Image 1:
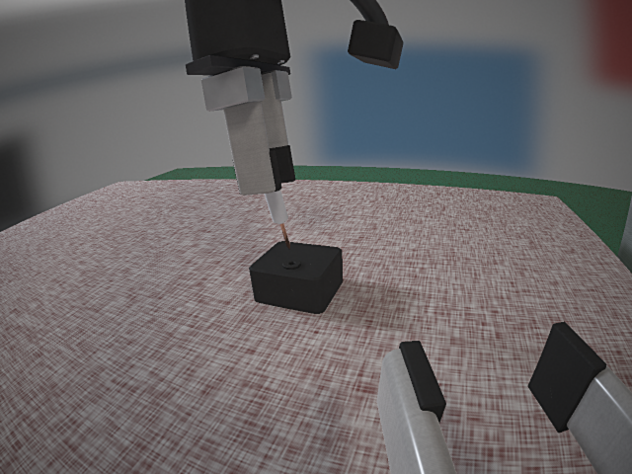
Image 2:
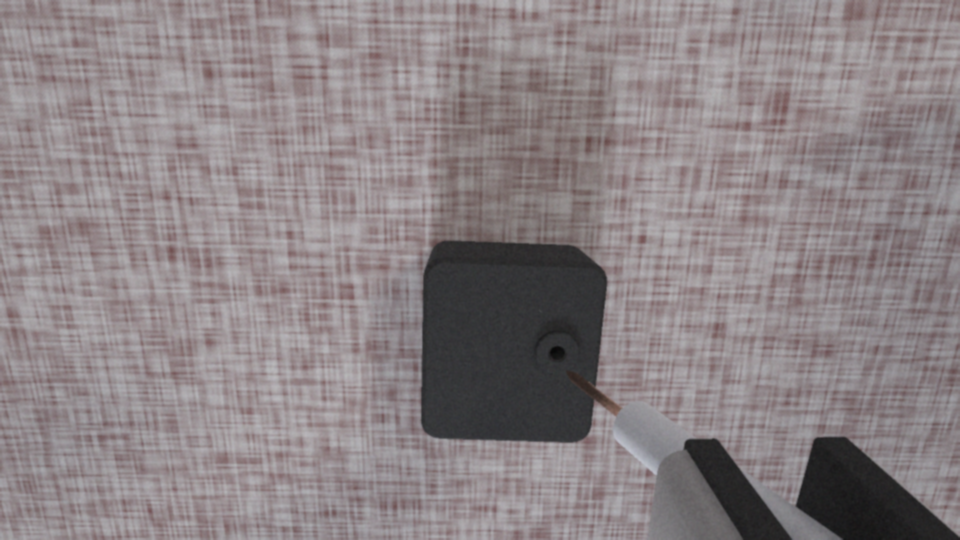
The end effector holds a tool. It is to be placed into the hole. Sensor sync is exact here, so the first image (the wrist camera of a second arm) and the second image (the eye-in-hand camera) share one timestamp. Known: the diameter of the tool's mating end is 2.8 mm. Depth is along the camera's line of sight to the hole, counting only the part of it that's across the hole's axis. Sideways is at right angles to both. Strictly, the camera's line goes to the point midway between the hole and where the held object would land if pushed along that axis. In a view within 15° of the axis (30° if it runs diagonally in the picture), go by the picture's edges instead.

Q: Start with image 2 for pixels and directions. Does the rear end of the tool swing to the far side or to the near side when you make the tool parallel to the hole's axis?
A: near side

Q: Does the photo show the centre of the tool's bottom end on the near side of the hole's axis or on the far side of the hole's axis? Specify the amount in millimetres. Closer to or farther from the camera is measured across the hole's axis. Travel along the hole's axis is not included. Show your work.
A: Image 2: tip at (566, 371), hole at (557, 353)
Image 1: tip at (289, 249), hole at (291, 263)
Let g be the gap along the axis, d the offset away from image 2's camera, and s the offset to the right in image 2
s ≈ 0.2 mm
In image 2 it looks 5.3 mm out along the axis: 0.43 g + 0.9 d = 5.3
In image 1 it looks 10.1 mm out along the axis: 0.89 g - 0.45 s = 10.1
Solving: g = 11.4 mm, d = 0.4 mm
Answer: 0.4 mm to the far side

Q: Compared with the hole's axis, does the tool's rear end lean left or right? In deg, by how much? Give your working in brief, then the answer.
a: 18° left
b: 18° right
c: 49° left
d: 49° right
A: Tip at (566, 371)
30 mm back along its center line: (635, 424)
If it were straight, that would be at (592, 429)
The difference has a component of 40.8 px right
At about 4.5 px/mm, that's 40.8 / 4.5 = 9.1 mm
Its rear end leans asin(9.1 / 30) = 18° that way, so its tip points left
Answer: b
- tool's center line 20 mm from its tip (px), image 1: (283, 228)
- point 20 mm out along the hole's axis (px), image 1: (289, 238)
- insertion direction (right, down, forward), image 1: [0.06, 0.92, 0.39]
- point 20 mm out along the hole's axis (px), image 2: (571, 383)
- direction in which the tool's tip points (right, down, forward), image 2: [-0.34, -0.23, 0.91]
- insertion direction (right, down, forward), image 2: [-0.01, -0.25, 0.97]
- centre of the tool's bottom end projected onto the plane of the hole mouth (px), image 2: (558, 354)
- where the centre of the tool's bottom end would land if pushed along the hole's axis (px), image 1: (291, 263)

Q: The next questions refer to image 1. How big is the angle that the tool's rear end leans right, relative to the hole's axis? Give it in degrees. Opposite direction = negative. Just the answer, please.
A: -8

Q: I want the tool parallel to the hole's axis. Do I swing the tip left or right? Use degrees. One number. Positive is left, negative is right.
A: +8

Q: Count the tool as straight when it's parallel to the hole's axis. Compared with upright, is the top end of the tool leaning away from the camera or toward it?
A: toward

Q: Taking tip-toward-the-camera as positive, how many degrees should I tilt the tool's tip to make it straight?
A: 18 degrees
